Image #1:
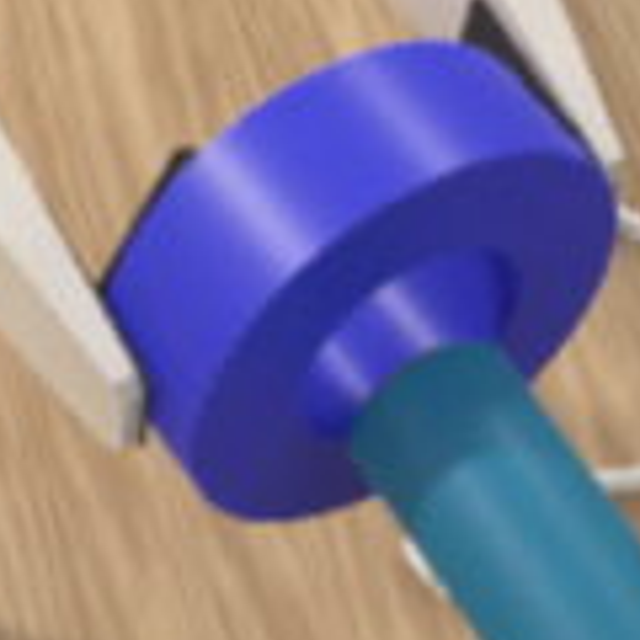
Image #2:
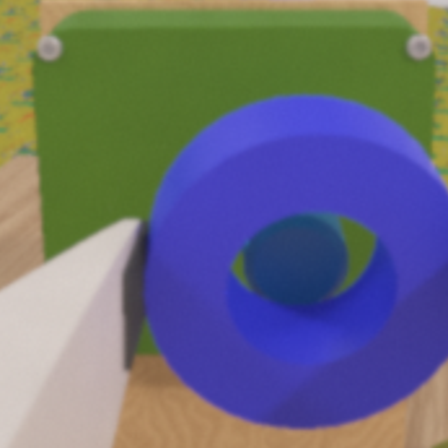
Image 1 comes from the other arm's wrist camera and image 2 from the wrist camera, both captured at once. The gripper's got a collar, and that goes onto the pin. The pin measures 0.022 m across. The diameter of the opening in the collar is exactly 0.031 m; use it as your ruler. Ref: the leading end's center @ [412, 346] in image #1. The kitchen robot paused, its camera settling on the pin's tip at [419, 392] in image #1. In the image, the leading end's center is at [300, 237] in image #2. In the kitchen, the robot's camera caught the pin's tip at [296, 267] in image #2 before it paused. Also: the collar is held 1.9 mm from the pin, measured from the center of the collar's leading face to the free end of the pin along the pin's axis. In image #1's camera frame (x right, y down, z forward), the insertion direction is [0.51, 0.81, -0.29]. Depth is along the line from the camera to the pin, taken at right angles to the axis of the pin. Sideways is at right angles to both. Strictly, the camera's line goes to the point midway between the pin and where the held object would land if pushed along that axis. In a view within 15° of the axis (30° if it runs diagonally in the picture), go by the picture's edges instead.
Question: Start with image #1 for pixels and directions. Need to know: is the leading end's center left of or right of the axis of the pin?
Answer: right
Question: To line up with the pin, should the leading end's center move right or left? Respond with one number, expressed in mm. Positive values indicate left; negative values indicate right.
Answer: +2.6
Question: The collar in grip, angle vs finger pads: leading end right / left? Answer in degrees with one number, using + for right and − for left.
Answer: +3
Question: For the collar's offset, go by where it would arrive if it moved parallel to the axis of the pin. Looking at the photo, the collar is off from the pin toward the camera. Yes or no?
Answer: Yes
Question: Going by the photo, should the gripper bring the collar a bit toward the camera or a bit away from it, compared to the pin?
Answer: A bit away from the camera, 7.3 mm.
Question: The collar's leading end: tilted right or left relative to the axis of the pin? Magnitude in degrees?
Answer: 3° right
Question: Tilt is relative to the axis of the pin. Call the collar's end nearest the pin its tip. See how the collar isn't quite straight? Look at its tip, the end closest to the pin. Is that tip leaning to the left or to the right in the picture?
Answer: Right
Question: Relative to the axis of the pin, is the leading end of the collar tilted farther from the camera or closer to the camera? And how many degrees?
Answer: 2° closer
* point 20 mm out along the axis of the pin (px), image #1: [331, 272]
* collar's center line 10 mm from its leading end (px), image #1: [364, 288]
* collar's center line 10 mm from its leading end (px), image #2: [305, 262]
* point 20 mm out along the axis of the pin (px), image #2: [304, 319]
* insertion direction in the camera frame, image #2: [-0.01, -0.26, 0.96]
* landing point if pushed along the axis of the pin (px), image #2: [299, 233]
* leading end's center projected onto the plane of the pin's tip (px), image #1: [421, 358]
